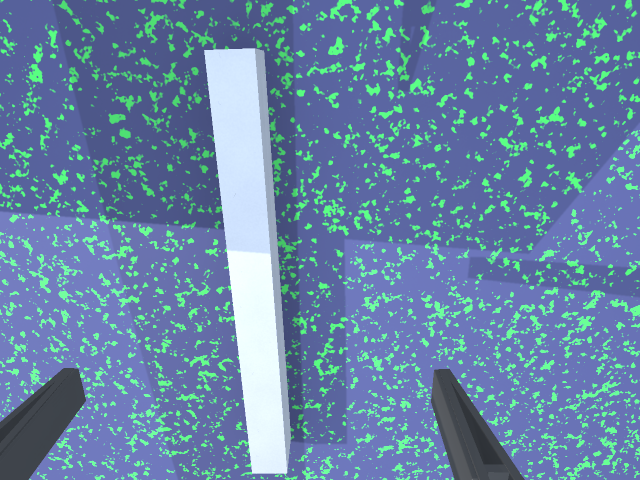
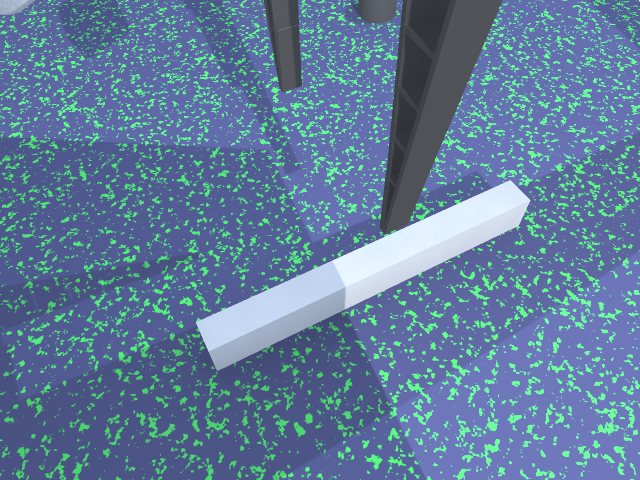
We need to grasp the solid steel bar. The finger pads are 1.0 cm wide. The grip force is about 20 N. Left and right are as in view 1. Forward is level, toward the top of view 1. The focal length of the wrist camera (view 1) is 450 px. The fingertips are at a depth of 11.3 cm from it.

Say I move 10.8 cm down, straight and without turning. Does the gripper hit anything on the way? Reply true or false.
true

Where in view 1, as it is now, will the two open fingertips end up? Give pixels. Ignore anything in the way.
(198, 235) and (383, 234)

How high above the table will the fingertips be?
-1.1 cm

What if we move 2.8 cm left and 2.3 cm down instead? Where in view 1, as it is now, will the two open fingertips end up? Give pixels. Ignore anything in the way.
(32, 332) and (322, 332)

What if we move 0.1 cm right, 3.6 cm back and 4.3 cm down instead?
(163, 389) and (401, 390)

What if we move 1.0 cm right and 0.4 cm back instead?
(122, 396) and (469, 397)

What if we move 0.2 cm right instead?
(89, 384) and (438, 385)
